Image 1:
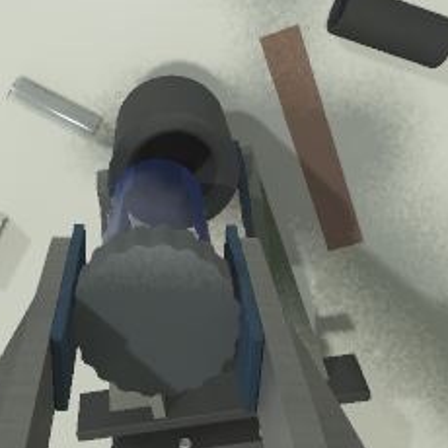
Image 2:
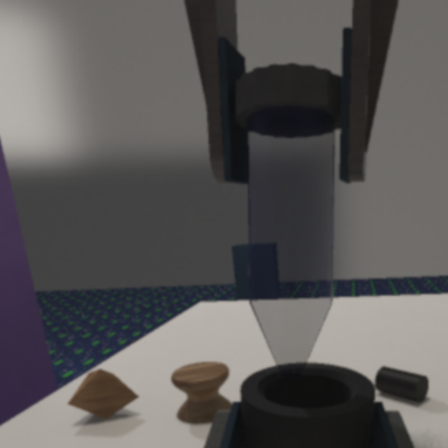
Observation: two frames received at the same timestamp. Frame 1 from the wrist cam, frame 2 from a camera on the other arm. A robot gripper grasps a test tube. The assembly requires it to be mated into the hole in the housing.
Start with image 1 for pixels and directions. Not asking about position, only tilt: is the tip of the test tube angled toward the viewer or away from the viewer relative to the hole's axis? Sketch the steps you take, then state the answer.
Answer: Tip at (158, 175)
50 mm back along its center line: (157, 240)
If it were straight, that would be at (161, 263)
The difference has a component of 22.5 px toward the viewer
At about 3.38 px/mm, that's 22.5 / 3.38 = 6.7 mm
Its tail end leans asin(6.7 / 50) = 8° that way, so its tip points away from the viewer
Final answer: Away
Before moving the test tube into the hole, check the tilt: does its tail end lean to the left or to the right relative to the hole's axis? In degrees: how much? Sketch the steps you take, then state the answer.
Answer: Tip at (158, 175)
50 mm back along its center line: (157, 240)
If it were straight, that would be at (161, 263)
The difference has a component of 2.4 px to the left
At about 3.98 px/mm, that's 2.4 / 3.98 = 0.6 mm
Its tail end leans asin(0.6 / 50) = 1° that way, so its tip points to the right
Final answer: Left, 1 degree
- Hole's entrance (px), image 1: (174, 174)
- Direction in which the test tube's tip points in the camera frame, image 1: [0.01, -0.26, 0.97]
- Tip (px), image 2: (291, 375)
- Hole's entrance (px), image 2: (307, 385)
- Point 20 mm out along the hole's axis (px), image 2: (307, 326)
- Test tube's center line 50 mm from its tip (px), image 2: (291, 217)
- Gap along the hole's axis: 2.8 mm
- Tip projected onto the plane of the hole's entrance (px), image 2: (291, 383)
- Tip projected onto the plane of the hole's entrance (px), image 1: (158, 171)
